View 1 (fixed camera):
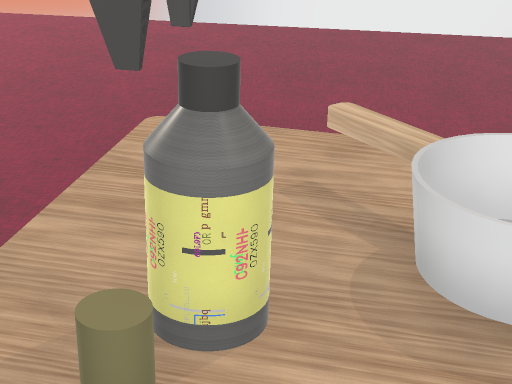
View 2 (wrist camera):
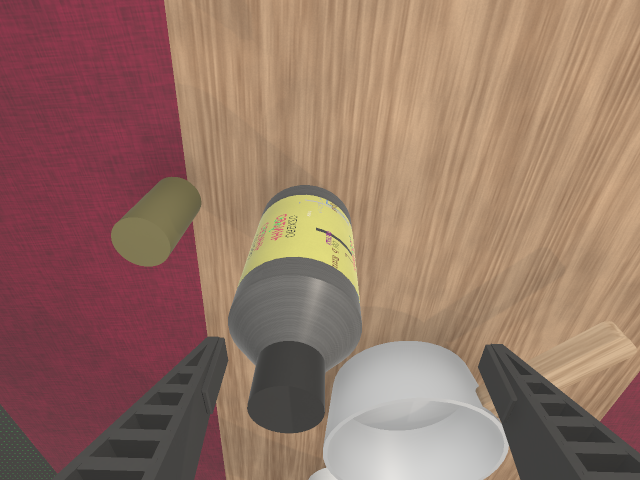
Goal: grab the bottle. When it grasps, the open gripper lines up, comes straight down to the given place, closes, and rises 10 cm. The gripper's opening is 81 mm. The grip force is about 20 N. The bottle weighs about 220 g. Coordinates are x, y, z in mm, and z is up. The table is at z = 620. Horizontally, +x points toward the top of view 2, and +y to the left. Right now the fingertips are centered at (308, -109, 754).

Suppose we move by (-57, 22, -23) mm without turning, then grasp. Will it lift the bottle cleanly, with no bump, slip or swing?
No.

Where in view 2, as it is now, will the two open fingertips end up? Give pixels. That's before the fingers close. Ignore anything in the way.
(206, 396) and (384, 401)
